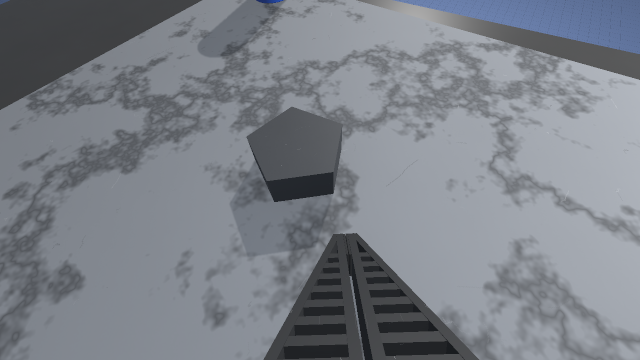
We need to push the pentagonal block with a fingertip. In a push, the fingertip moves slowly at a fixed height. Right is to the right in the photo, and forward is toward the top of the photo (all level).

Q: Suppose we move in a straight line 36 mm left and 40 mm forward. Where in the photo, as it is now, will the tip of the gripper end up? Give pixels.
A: (272, 171)

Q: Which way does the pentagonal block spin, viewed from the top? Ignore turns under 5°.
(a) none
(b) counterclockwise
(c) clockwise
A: c
